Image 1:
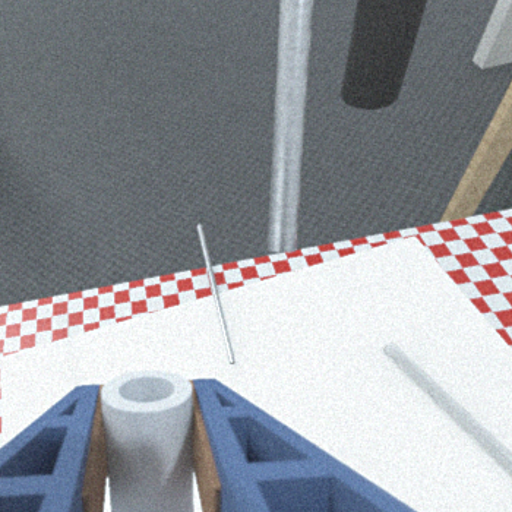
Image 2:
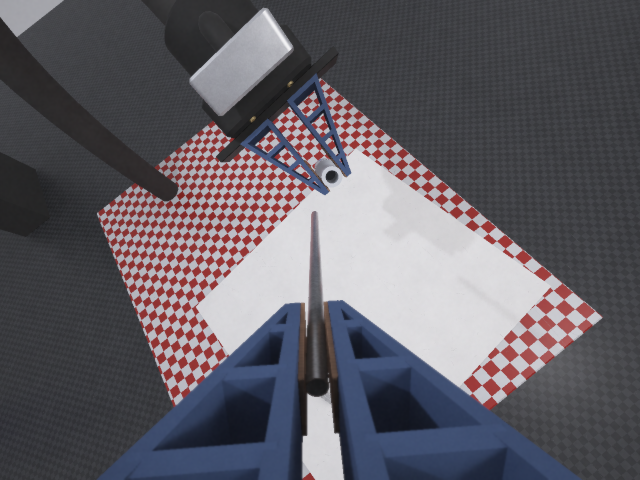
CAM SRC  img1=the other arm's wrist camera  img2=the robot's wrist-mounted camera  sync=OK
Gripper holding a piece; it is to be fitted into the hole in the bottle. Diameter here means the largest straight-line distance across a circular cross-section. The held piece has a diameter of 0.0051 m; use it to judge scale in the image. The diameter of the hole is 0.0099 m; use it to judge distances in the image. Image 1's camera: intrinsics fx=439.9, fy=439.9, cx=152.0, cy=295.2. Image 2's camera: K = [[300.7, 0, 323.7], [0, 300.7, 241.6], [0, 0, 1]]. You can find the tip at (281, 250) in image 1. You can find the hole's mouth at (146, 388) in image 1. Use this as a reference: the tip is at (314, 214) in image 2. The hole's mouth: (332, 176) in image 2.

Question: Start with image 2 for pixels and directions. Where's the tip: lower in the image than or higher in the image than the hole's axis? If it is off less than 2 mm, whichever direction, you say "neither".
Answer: Lower
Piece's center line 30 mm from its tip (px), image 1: (292, 72)
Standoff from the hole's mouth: 21.5 mm
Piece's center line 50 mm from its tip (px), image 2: (315, 235)
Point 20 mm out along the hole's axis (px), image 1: (141, 276)
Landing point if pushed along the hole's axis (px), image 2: (314, 209)
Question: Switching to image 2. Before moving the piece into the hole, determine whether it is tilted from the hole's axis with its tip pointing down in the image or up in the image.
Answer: Up
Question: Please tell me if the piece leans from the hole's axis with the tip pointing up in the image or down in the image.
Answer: Up
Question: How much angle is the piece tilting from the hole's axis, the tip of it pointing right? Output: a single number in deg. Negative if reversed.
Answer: 0.8
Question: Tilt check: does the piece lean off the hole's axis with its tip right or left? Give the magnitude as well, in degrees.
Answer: Right, 0.8 degrees
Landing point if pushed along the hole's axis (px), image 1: (277, 358)
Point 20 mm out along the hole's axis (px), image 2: (334, 179)
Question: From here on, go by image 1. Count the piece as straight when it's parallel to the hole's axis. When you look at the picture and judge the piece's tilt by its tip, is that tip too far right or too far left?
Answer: The tip is too far left.
